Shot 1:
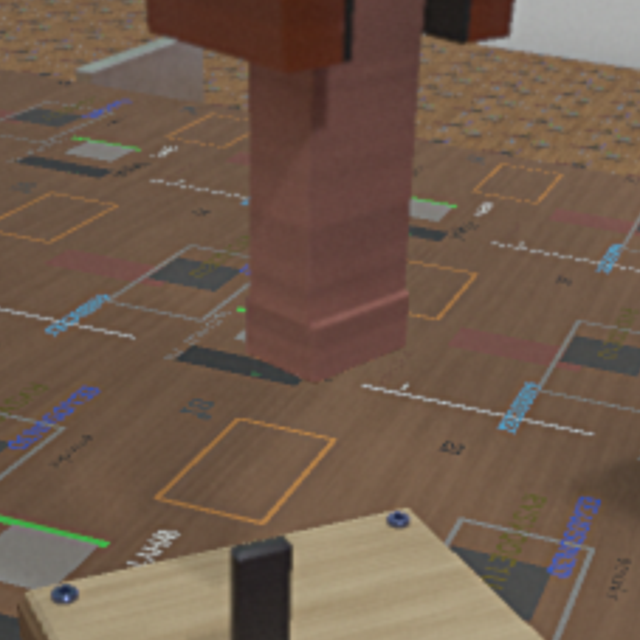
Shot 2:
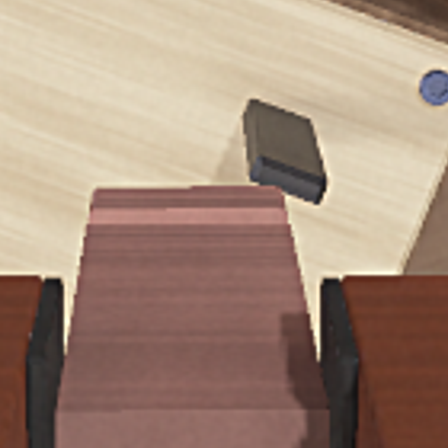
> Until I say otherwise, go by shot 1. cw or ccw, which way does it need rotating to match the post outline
cw
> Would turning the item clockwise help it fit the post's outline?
Yes.
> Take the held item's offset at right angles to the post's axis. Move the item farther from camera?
No
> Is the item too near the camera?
No
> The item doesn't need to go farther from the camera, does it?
No, it doesn't.
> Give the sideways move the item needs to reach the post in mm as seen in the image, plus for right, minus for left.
-9 mm
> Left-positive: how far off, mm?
-9 mm
